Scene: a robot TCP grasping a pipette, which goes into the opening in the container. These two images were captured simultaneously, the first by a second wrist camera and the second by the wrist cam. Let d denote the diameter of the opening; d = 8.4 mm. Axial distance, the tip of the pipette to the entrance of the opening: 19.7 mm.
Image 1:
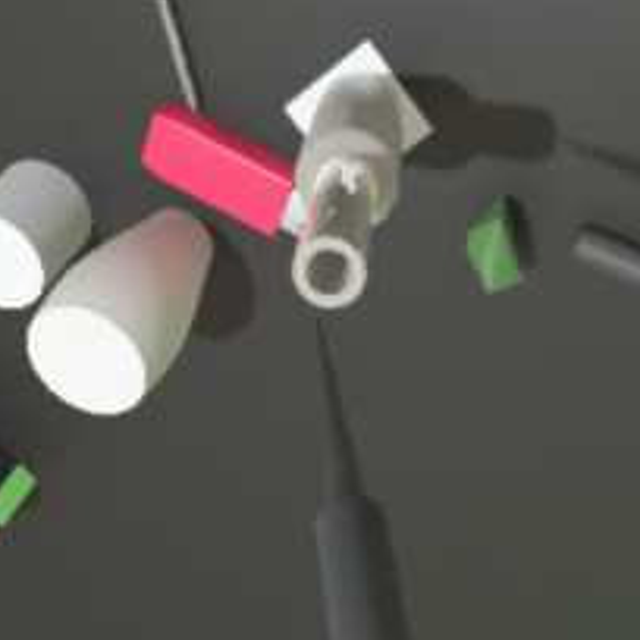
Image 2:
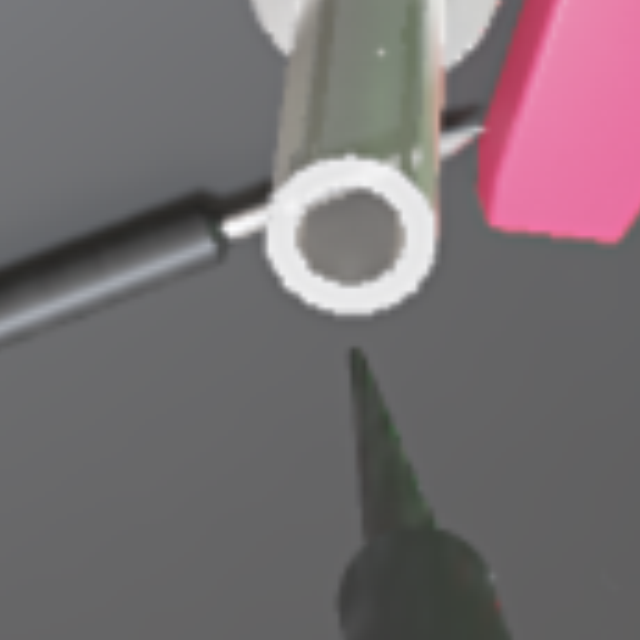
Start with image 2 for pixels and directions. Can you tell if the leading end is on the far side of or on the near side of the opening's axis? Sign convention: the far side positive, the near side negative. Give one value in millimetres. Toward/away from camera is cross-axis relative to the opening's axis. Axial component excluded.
0

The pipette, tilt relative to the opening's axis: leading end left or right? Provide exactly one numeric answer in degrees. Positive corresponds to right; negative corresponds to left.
-5

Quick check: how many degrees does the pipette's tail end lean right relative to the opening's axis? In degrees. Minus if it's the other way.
5

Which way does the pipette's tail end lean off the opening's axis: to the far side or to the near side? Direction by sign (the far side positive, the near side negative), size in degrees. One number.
-10

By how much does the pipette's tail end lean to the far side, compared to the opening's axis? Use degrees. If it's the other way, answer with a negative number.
-10
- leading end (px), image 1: (317, 320)
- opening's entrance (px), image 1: (328, 272)
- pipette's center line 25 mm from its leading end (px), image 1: (331, 403)
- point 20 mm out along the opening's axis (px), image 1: (320, 315)
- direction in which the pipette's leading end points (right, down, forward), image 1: [-0.14, -0.66, 0.74]
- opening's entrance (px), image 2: (350, 236)
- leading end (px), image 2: (355, 354)
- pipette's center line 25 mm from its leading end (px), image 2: (381, 458)
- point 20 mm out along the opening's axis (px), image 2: (340, 351)
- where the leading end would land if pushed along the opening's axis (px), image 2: (364, 241)
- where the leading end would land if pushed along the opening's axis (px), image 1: (325, 278)
